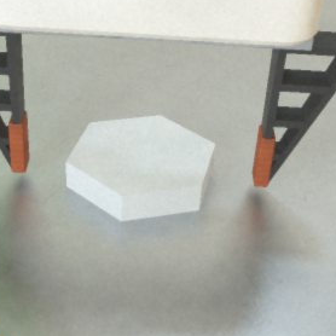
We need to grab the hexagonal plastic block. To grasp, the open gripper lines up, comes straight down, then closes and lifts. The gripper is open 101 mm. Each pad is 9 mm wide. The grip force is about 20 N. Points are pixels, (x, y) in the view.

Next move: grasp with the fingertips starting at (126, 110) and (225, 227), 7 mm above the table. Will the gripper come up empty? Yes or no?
No
